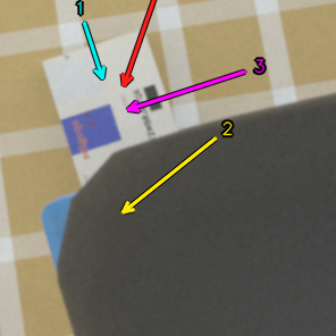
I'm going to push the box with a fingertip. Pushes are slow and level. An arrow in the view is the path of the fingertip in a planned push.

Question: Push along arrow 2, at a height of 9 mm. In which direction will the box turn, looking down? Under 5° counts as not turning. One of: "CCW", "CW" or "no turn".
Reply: CW
